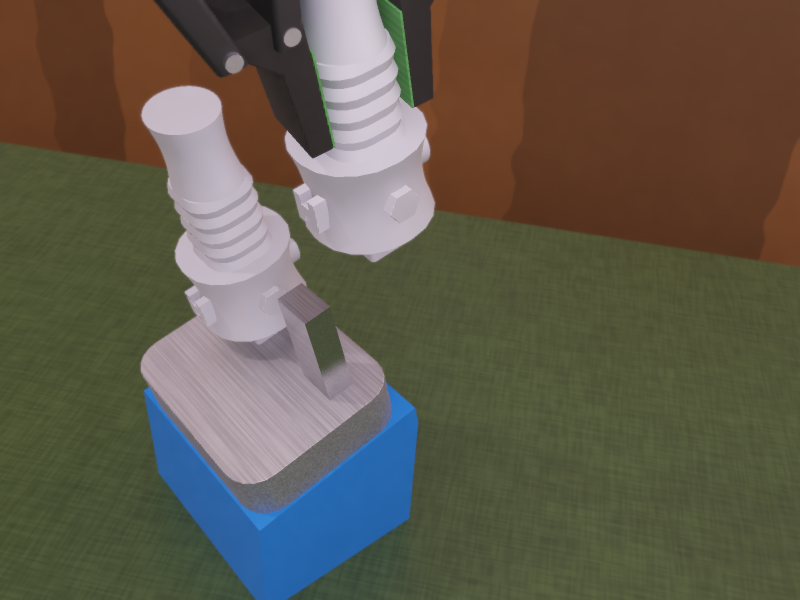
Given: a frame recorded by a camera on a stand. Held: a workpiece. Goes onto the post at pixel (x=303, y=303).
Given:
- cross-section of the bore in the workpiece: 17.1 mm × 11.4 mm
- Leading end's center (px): [373, 232]
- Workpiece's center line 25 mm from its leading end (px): [362, 171]
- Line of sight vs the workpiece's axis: 48 degrees
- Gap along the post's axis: 11.6 mm
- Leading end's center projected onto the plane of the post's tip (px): [378, 257]

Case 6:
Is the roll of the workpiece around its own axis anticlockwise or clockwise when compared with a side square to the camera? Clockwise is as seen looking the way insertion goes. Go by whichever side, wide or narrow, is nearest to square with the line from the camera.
Anticlockwise

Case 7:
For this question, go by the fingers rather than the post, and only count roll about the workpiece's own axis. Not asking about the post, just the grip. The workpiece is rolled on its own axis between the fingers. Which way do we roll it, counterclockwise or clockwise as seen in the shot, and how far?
Clockwise, 7°

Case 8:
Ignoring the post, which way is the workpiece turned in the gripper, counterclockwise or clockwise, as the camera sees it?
It's turned counterclockwise in the gripper.

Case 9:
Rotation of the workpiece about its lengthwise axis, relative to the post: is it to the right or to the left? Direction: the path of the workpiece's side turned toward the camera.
Left

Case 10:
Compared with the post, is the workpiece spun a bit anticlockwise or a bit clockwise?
clockwise

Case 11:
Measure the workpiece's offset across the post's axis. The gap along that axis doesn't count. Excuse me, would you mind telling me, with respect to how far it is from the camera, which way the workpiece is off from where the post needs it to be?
Too far from the camera

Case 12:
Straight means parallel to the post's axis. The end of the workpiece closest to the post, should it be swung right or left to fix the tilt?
It should be swung right.

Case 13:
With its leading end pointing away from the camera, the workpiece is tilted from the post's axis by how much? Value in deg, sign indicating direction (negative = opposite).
+1
